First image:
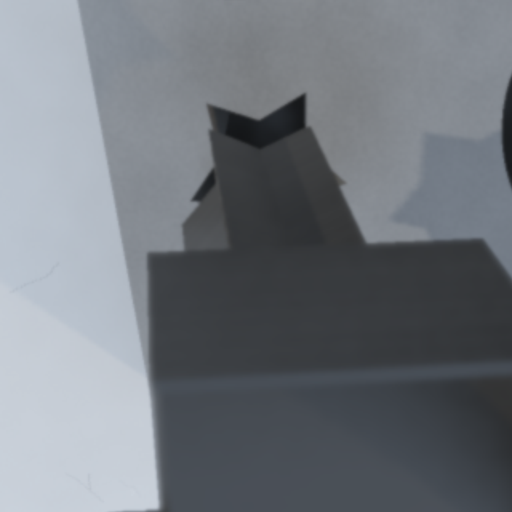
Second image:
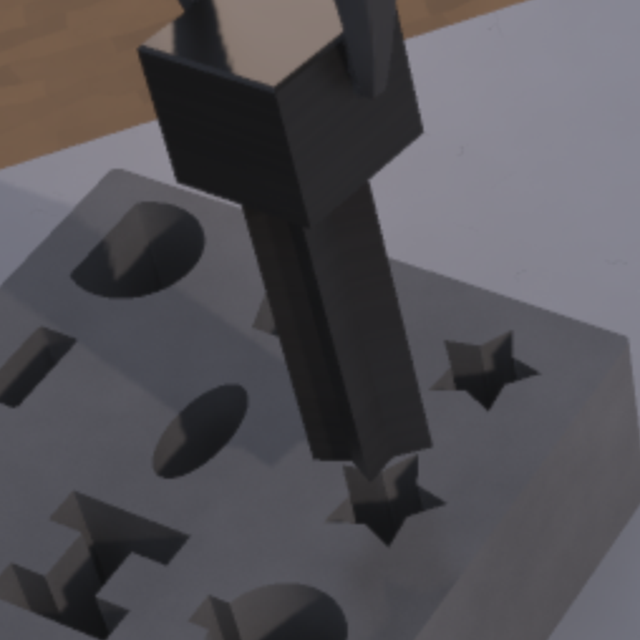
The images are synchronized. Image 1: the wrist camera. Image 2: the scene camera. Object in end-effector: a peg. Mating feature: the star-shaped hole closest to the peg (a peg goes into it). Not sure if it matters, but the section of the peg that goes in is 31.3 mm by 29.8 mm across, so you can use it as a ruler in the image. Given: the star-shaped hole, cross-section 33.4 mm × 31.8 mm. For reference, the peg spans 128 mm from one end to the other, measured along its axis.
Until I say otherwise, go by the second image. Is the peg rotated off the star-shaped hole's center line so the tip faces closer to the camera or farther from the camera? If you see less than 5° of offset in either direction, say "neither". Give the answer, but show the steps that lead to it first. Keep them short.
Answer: If it were straight, the peg would be seen about 43° from end-on
It's seen about 50° from end-on
Its rear end leans 50 - 43 = 7° farther from the camera, so its tip points closer to the camera
Final answer: Closer

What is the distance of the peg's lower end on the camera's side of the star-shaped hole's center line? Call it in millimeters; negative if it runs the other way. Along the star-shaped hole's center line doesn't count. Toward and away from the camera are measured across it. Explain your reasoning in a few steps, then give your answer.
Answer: Tip at (374, 440), star-shaped hole at (383, 498)
Gap along the axis ≈ 22.1 mm
Pushed straight in, it lands at (387, 496)
Its miss has a component of 0.9 px farther from the camera
Scale that way ≈ 2.8 px/mm
Offset = 0.9 / 2.8 = 0.3 mm
Final answer: -0.3

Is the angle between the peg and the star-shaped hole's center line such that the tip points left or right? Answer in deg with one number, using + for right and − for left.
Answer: 1

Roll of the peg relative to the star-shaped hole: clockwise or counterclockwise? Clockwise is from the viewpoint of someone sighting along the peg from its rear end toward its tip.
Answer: Clockwise
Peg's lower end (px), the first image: (261, 195)
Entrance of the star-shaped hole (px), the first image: (265, 166)
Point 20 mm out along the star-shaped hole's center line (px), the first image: (263, 188)
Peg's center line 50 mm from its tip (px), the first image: (288, 288)
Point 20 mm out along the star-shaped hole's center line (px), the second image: (371, 447)
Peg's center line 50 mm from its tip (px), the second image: (335, 289)
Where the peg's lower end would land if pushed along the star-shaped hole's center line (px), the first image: (263, 171)

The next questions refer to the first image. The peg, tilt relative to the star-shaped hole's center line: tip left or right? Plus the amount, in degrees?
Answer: Left, 6°

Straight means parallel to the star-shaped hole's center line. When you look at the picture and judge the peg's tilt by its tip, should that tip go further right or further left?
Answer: The tip should go further right.
